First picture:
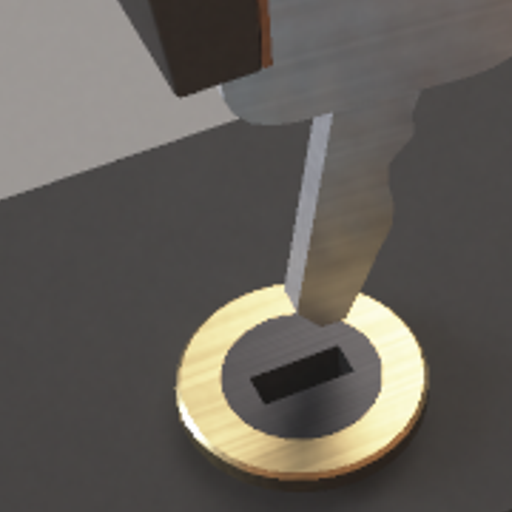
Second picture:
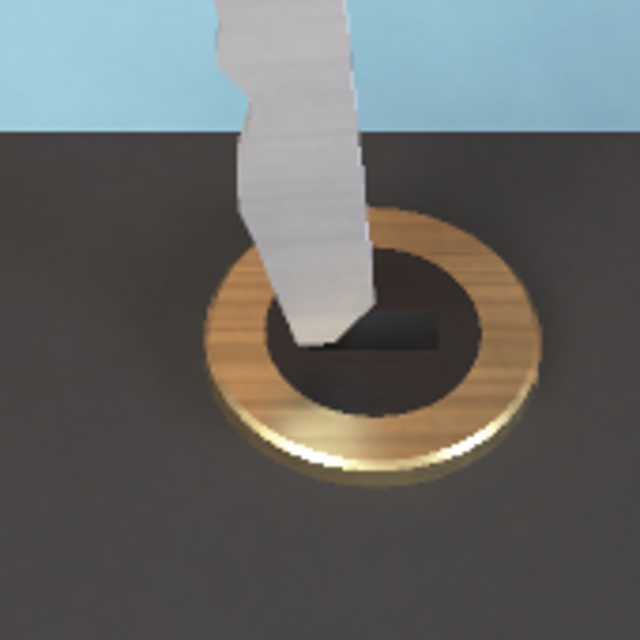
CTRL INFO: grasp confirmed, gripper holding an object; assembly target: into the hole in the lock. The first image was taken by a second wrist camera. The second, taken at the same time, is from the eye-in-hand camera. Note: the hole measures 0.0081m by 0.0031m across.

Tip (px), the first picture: (327, 311)
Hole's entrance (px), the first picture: (301, 375)
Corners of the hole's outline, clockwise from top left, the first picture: (249, 378), (338, 345), (354, 371), (264, 405)
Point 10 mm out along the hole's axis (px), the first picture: (297, 294)
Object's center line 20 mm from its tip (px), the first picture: (359, 151)
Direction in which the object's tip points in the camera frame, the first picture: [-0.15, 0.51, 0.85]
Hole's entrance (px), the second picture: (372, 330)
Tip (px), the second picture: (316, 329)
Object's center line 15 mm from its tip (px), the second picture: (293, 139)
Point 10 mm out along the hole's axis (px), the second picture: (379, 224)
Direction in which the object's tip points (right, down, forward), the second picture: [0.11, 0.66, 0.74]
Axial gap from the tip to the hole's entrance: 3.4 mm
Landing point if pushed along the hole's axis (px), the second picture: (314, 364)
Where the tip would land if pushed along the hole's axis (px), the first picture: (328, 338)
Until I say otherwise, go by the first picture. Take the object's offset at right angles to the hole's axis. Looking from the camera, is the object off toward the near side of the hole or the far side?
Far side
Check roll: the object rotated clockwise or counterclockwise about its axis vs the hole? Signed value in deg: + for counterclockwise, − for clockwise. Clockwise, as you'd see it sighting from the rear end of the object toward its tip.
0
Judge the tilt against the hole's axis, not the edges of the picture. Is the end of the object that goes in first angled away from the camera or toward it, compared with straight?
away
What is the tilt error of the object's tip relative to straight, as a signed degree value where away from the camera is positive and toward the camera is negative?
+4°
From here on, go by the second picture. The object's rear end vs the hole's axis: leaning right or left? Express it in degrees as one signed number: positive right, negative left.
-6
